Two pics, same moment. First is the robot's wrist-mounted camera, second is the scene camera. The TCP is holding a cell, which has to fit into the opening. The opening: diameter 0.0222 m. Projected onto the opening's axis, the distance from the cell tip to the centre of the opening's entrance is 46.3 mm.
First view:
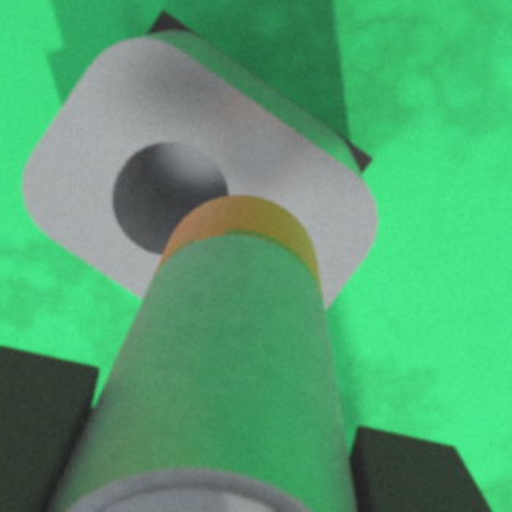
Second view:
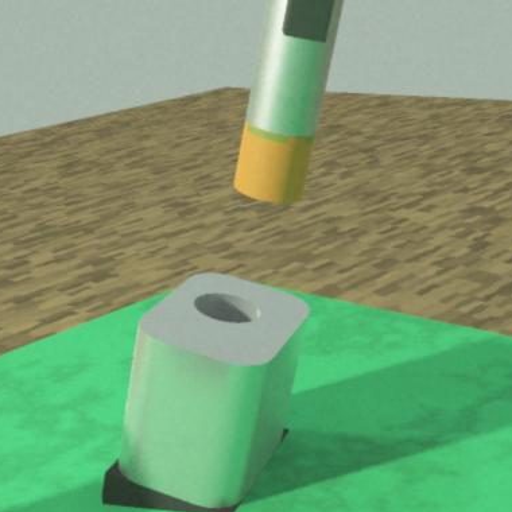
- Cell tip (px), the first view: (240, 269)
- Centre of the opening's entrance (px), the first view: (170, 199)
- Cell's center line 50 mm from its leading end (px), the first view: (215, 459)
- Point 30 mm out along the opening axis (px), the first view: (147, 242)
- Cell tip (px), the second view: (268, 191)
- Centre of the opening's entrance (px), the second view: (227, 307)
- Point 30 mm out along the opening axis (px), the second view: (242, 223)
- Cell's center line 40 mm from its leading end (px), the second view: (294, 58)
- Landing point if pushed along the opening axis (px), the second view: (241, 328)
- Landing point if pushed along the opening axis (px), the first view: (250, 195)

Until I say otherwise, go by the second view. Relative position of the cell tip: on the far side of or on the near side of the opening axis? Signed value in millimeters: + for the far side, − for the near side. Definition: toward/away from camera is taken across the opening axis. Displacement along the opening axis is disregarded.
-14.0
